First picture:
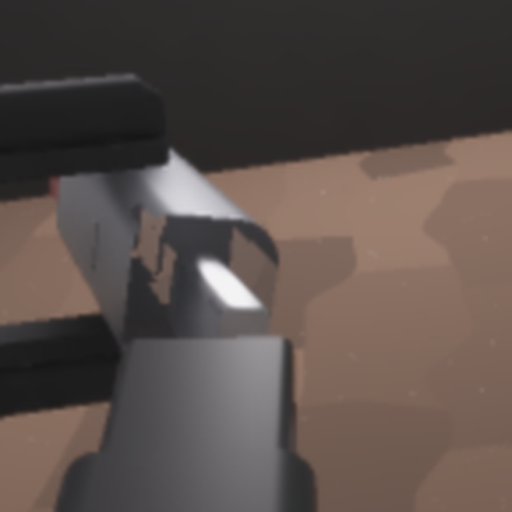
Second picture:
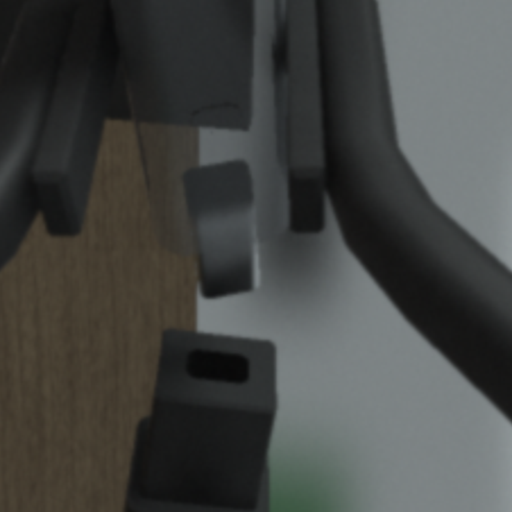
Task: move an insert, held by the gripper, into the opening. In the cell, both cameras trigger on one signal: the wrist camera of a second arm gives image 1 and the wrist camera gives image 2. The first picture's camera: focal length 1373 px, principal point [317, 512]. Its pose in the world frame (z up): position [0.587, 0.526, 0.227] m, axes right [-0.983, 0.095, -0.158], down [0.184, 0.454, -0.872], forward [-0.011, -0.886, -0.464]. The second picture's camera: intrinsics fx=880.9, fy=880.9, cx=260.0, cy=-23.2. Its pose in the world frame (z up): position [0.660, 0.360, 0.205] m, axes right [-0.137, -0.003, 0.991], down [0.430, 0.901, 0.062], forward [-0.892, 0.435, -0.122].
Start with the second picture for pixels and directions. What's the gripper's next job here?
Swing the insert's tail end 9° right and 18° away from the camera, pivoting on its tip. Roll it 12° clockwise, as seen from its tail end. Move the insert 1.1 mm toward the camera. Then guide it straight in.

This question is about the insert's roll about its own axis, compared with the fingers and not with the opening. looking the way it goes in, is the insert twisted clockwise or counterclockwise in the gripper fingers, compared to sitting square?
counterclockwise

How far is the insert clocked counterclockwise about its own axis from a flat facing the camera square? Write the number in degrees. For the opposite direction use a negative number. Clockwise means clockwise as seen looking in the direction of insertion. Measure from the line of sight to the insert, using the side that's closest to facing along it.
4
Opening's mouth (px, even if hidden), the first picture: [214, 426]
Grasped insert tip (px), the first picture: [241, 350]
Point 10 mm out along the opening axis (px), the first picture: [223, 351]
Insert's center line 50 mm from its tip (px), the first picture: [128, 211]
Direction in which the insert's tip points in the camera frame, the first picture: [0.28, 0.39, -0.88]
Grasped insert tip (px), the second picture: [228, 280]
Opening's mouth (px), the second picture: [218, 366]
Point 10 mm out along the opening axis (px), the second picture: [230, 294]
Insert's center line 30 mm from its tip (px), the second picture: [206, 81]
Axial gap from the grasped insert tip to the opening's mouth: 10.8 mm
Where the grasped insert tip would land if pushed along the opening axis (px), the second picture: [215, 357]
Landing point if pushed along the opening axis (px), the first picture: [233, 431]

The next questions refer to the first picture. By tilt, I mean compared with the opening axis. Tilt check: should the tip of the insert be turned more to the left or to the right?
left
